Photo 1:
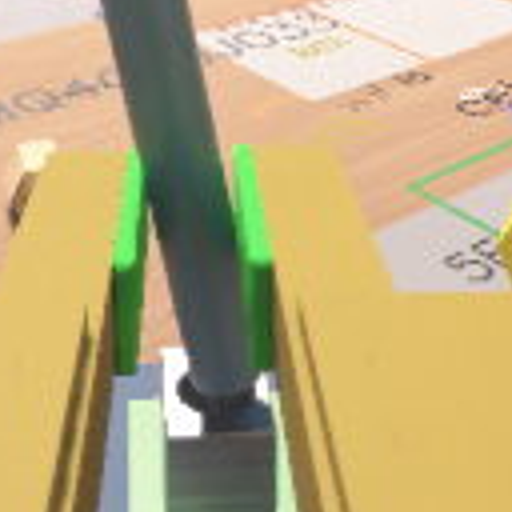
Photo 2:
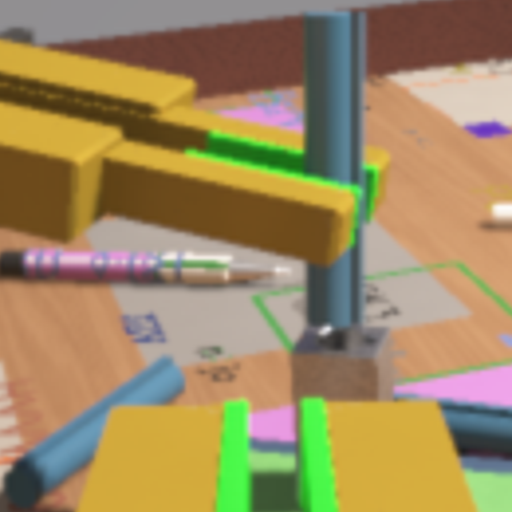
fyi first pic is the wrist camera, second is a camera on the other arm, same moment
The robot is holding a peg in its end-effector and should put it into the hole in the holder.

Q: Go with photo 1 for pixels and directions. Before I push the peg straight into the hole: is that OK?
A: Not yet. Swing the peg's top 11 degrees right, pivoting on its tip. Roll it 3 degrees counterclockwise, as seen from its top. Move the peg 1.5 mm left and 1.6 mm away from the camera. Then push it straight in.
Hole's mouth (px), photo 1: (216, 387)
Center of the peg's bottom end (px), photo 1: (227, 369)
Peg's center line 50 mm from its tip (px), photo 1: (148, 20)
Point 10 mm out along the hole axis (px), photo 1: (215, 324)
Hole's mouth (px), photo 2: (341, 338)
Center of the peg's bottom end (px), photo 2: (330, 321)
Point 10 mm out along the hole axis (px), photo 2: (339, 292)
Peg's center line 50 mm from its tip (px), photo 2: (329, 69)
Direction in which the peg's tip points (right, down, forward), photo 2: [0.01, 0.99, 0.15]
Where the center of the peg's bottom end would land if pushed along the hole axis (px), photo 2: (331, 341)
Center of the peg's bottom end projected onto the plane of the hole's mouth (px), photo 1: (227, 396)
